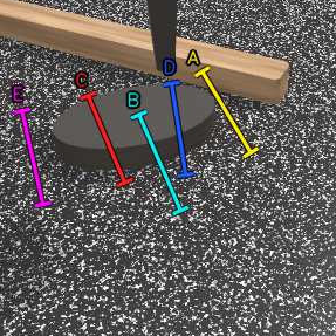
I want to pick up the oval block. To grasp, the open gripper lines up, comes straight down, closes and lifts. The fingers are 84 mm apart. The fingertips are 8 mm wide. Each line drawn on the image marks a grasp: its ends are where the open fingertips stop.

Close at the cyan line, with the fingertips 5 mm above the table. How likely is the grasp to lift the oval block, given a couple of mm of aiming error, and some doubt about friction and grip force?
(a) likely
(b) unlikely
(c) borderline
b
